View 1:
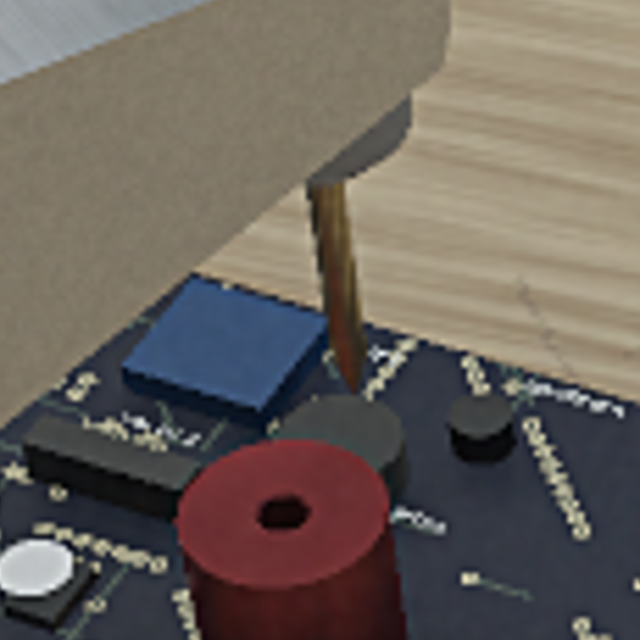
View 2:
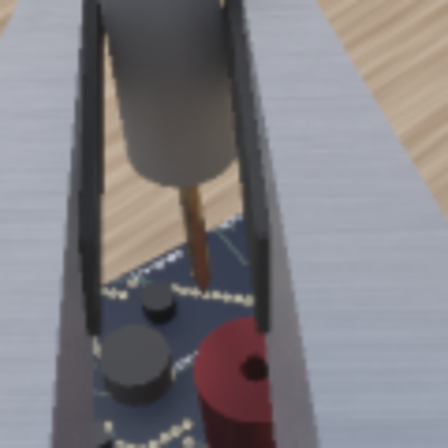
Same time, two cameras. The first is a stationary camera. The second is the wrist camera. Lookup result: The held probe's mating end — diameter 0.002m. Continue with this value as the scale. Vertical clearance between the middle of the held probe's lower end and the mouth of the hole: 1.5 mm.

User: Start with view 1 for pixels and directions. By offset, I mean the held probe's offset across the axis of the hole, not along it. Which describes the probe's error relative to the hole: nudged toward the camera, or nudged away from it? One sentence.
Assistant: It's nudged away from the camera.
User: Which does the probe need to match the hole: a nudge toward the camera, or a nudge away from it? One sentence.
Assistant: It needs a nudge toward the camera.
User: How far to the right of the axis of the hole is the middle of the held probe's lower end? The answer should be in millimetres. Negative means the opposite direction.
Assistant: 5
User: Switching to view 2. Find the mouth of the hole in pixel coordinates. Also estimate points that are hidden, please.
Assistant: (255, 367)
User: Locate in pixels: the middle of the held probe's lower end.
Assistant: (204, 294)
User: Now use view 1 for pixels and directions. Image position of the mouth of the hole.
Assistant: (282, 512)
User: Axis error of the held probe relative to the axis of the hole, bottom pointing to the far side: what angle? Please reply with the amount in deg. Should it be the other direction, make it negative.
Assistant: 0.6
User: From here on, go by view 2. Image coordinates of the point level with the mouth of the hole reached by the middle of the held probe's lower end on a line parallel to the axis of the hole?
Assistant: (206, 305)
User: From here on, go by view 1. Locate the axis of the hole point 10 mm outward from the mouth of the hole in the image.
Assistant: (259, 377)
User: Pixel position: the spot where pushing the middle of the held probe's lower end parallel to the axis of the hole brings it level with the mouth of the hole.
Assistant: (357, 412)
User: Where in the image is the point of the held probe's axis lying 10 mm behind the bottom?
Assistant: (335, 257)
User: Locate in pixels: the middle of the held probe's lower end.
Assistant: (354, 392)
